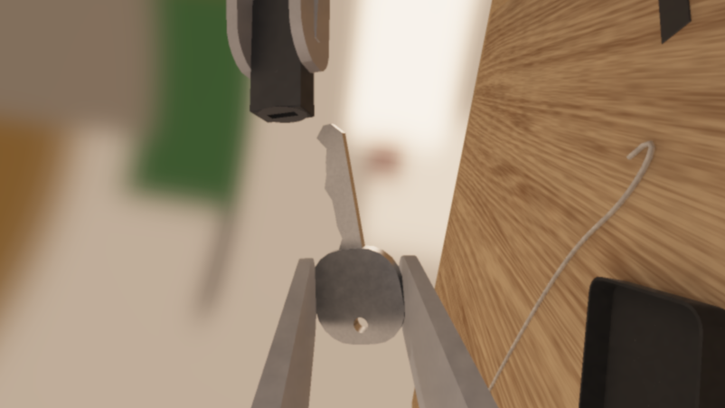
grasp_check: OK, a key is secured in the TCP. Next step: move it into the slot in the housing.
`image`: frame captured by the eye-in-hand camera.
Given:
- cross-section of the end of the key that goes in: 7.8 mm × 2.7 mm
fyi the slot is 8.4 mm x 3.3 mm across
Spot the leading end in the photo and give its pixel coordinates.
[328, 125]

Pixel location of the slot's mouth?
[282, 115]

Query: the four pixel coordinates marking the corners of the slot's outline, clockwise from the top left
[266, 115], [294, 111], [298, 115], [272, 118]

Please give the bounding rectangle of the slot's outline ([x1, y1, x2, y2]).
[266, 111, 298, 118]

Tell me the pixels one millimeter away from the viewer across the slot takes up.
1.2

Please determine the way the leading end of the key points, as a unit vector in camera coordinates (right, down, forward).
[-0.17, -0.98, 0.06]

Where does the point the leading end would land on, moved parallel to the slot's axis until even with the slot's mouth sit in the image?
[328, 110]

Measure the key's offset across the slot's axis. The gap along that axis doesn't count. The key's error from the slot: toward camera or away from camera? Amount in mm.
Toward camera, 4.0 mm.

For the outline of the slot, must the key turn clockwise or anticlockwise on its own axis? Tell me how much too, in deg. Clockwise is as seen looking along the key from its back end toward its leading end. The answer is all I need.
clockwise, 5°

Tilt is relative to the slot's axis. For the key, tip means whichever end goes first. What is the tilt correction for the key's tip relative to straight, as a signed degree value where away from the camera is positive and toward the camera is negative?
+6°

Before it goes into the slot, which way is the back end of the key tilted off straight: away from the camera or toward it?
The back end is tilted 6° away from the camera.

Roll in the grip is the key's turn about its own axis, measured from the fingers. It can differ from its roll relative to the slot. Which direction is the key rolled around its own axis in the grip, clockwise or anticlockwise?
anticlockwise
